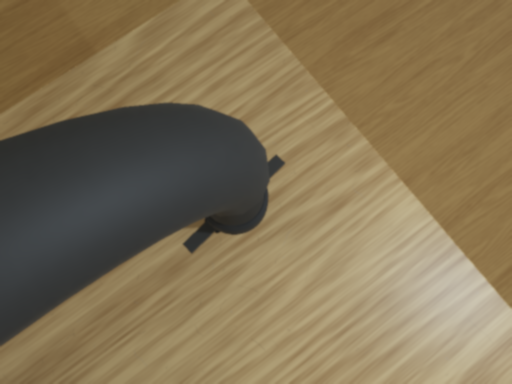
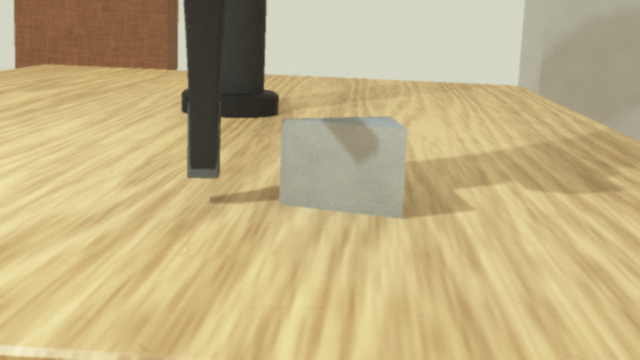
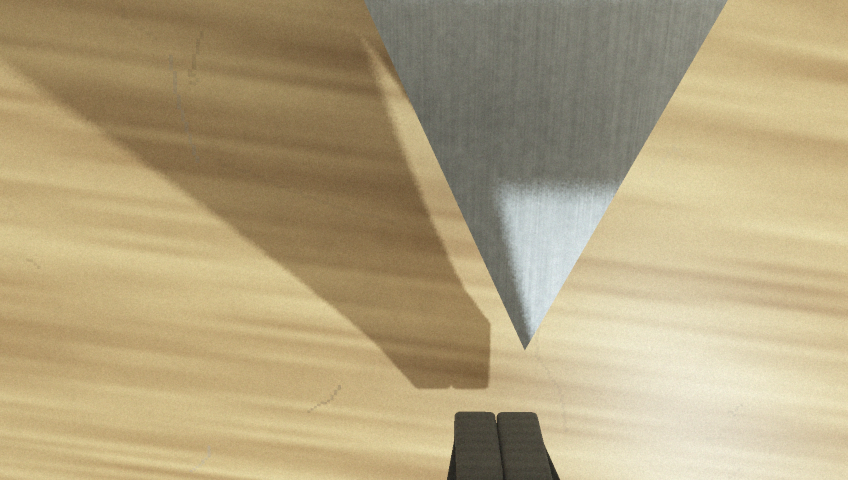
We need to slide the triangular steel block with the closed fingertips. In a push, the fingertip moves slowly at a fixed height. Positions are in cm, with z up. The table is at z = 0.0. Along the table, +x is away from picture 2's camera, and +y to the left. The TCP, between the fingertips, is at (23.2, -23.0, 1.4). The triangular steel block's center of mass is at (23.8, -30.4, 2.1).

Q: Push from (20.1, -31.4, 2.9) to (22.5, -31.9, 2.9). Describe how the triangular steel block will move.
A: It slides, and turns counterclockwise by about 30° (seen from above).
